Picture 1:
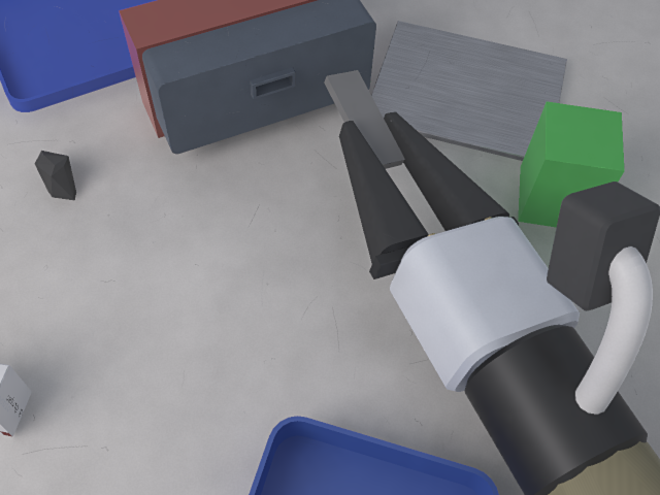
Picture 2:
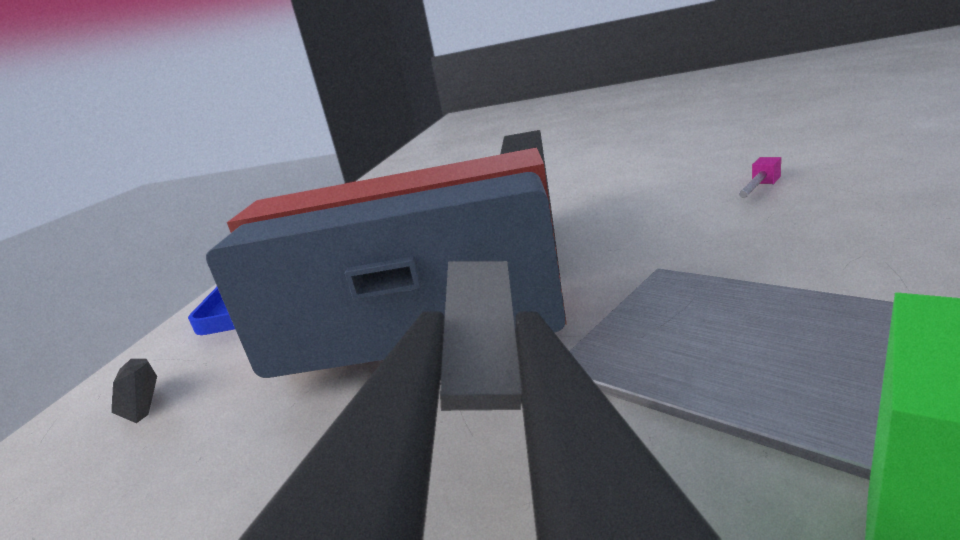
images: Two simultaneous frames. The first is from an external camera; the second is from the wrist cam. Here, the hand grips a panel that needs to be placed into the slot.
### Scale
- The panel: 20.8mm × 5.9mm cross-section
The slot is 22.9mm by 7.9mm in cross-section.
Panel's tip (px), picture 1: x=340, y=76
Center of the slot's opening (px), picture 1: x=274, y=85
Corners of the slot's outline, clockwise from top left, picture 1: x=255, y=86, x=292, y=75, x=292, y=85, x=256, y=96
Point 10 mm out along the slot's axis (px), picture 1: x=281, y=97
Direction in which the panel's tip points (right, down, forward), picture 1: [-0.40, -0.85, 0.33]
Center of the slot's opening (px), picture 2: x=382, y=280
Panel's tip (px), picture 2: x=477, y=268
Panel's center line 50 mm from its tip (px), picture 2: x=480, y=364
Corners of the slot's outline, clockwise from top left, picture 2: x=351, y=276, x=409, y=266, x=414, y=284, x=356, y=294
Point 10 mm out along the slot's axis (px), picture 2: x=378, y=292
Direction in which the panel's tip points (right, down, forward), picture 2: [-0.02, -0.54, 0.84]
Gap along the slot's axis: 11 mm
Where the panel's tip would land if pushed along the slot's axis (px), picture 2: x=478, y=256
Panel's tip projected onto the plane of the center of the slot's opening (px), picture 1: x=333, y=64

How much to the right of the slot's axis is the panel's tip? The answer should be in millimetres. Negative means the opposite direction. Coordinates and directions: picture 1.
36

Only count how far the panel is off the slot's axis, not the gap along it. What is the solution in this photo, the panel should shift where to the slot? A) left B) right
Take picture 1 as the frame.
A

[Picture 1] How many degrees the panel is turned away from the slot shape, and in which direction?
10.7° clockwise

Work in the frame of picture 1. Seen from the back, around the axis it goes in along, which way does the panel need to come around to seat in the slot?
Counterclockwise

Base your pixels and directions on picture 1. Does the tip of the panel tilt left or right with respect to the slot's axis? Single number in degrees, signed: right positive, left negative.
3.6

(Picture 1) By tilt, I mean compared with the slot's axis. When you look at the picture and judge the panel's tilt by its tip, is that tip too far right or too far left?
The tip is too far right.

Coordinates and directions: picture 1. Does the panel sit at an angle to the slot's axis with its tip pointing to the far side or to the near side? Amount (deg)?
Near side, 8.3°

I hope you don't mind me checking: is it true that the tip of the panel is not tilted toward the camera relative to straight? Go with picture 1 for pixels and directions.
No
